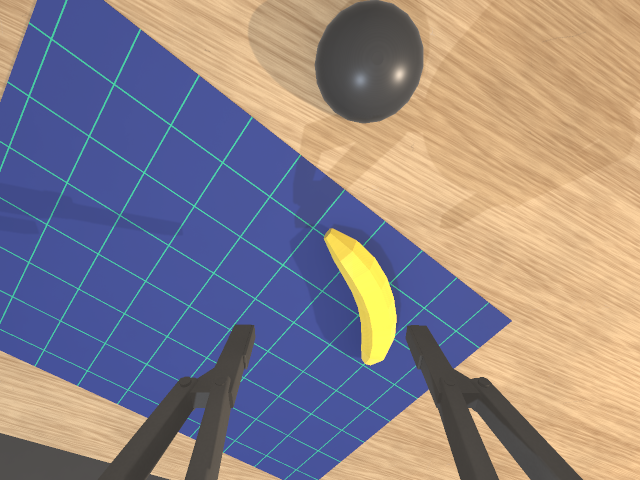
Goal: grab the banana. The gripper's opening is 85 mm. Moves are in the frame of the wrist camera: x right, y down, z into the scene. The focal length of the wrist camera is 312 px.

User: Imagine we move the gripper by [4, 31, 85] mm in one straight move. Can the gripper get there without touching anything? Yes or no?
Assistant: No

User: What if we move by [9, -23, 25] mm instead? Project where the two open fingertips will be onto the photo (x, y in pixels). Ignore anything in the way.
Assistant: [276, 283] and [409, 284]

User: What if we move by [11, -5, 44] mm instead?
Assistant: [283, 305] and [404, 306]

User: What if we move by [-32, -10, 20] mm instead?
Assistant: [209, 305] and [345, 306]

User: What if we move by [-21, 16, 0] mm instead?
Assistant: [218, 358] and [369, 359]
